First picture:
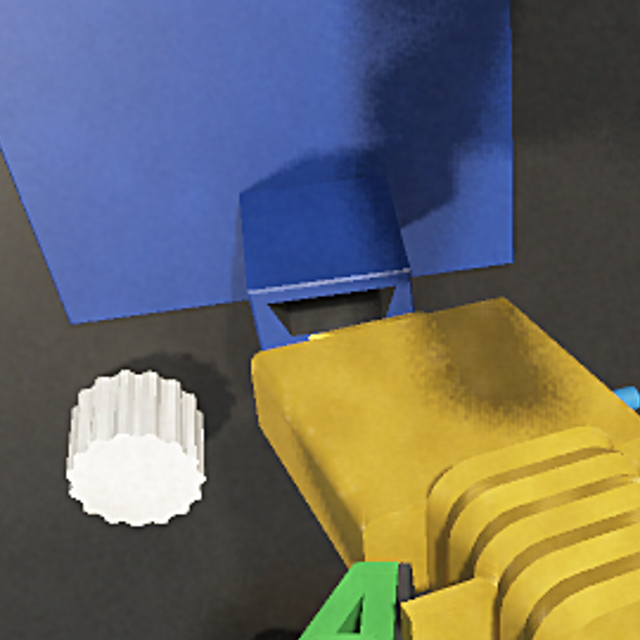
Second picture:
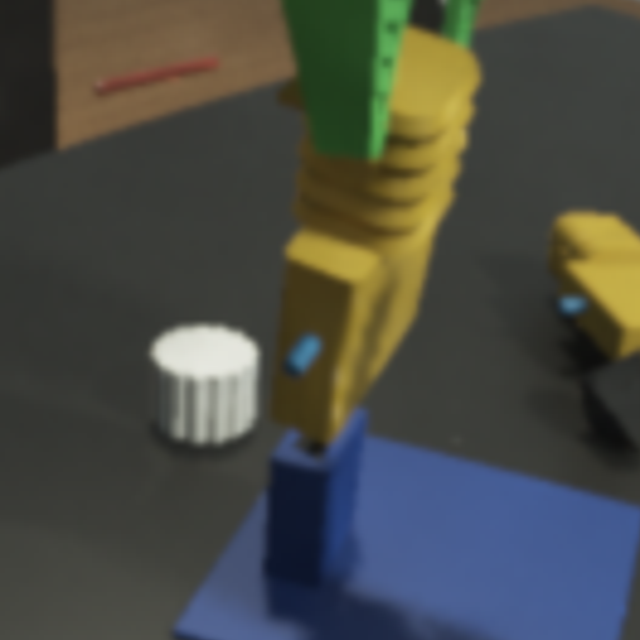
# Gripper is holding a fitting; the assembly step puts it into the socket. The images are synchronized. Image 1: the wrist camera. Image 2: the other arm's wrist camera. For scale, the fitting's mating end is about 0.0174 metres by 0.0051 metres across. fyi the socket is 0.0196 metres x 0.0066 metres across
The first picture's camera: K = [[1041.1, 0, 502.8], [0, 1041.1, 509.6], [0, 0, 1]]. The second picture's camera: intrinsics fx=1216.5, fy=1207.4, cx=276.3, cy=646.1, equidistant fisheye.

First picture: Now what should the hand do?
Tilt the fitting's back end 16° left and 7° away from the camera, pivoting on its tip. Turn it 5° counterclockwise, as seen from its back end. Shift the fitting 3.9 mm left and 3.8 mm away from the camera. Then push it straight in.

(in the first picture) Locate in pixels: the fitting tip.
[366, 338]

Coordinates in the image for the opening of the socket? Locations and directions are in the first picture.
[335, 312]

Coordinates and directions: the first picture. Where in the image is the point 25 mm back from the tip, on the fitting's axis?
[442, 425]

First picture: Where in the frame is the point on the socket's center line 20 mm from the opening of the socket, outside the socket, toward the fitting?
[350, 396]

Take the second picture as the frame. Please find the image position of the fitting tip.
[339, 390]

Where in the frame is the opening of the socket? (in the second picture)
[320, 431]

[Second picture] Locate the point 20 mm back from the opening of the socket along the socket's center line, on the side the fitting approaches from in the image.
[329, 341]

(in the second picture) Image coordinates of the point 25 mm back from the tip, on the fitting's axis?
[356, 293]

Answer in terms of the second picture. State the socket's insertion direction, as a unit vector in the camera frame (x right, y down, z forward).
[-0.06, 0.73, 0.68]

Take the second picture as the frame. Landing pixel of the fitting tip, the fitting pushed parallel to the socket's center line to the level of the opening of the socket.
[333, 446]

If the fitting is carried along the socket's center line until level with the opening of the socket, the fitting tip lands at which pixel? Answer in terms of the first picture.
[356, 288]
